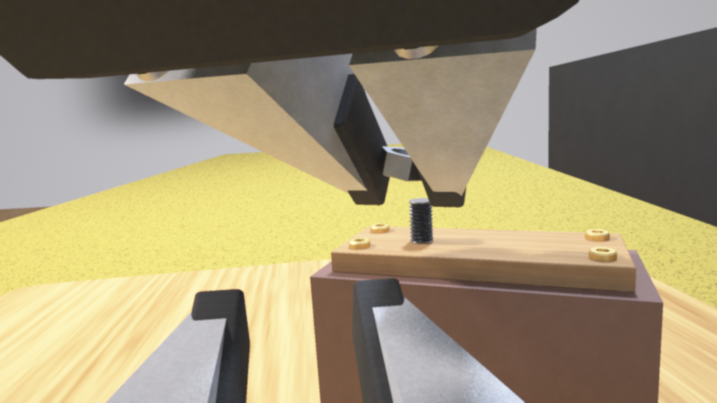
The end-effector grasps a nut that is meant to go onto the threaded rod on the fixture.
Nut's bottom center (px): x=401, y=175
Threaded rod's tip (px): x=420, y=200
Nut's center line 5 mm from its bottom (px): x=406, y=152
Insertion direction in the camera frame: [0.06, 0.98, 0.18]
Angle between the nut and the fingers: 49°

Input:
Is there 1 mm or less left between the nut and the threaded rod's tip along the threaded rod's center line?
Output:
No
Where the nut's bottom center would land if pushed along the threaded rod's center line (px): x=403, y=213

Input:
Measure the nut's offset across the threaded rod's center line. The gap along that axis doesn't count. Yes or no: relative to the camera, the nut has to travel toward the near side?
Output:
No

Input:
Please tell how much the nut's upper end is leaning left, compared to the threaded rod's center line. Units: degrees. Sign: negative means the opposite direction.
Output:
-14

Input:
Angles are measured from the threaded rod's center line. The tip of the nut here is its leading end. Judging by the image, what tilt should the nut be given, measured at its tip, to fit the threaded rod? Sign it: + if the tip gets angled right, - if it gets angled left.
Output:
14°

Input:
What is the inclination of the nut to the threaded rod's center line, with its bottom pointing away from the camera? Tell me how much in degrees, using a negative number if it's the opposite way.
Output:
5

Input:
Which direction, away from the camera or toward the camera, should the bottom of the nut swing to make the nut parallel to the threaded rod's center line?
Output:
Toward
